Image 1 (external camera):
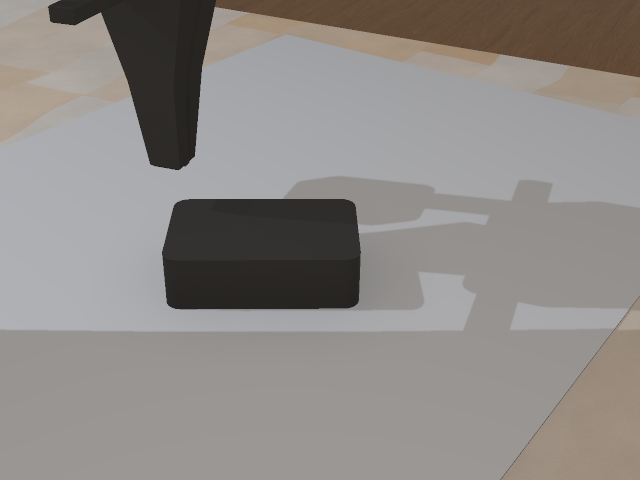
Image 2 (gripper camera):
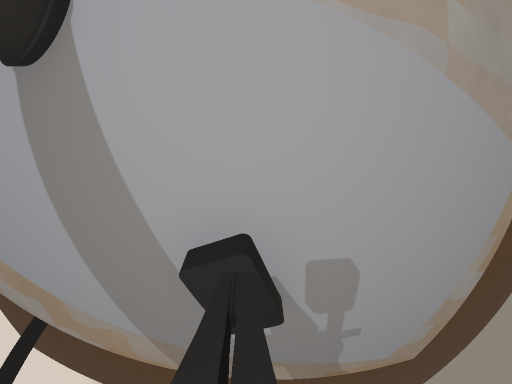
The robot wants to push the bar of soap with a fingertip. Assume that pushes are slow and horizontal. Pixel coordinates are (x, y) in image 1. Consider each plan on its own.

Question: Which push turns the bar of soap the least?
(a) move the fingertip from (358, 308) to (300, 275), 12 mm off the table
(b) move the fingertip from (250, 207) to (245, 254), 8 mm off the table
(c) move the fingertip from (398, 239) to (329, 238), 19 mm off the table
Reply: (c)

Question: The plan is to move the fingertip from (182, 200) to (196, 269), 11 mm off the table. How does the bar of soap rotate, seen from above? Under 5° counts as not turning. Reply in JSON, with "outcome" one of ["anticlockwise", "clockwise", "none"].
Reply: {"outcome": "anticlockwise"}

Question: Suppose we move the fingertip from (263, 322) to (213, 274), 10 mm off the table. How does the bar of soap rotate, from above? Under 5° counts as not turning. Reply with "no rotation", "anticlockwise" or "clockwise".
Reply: clockwise

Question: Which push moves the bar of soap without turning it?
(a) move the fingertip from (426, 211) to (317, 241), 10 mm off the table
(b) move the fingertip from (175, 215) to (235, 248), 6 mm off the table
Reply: (a)

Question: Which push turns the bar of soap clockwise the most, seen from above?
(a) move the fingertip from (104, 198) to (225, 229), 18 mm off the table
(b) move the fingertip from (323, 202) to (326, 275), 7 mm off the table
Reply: (b)
